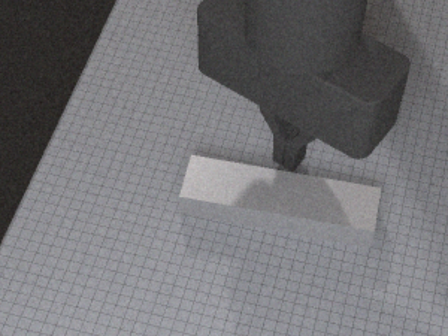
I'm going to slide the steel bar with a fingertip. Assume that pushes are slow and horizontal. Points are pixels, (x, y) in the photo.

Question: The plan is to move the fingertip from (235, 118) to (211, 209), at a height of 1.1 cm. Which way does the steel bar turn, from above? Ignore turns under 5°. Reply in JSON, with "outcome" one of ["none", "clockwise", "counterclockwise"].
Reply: {"outcome": "counterclockwise"}

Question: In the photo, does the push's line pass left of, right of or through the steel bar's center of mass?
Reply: Left of it

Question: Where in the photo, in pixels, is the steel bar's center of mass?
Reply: (279, 200)

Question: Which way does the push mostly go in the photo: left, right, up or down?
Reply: down
